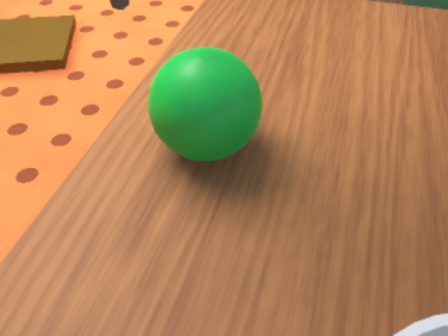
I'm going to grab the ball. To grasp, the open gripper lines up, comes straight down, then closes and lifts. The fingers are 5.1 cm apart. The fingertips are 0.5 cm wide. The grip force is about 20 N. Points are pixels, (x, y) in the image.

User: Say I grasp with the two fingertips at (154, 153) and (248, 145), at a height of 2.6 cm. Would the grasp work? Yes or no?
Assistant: No
